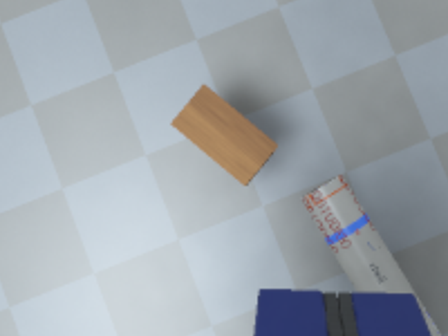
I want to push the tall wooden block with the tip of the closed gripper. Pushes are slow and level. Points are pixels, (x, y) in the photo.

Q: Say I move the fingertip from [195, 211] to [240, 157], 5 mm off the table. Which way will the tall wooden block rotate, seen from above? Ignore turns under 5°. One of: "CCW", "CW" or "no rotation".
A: CCW
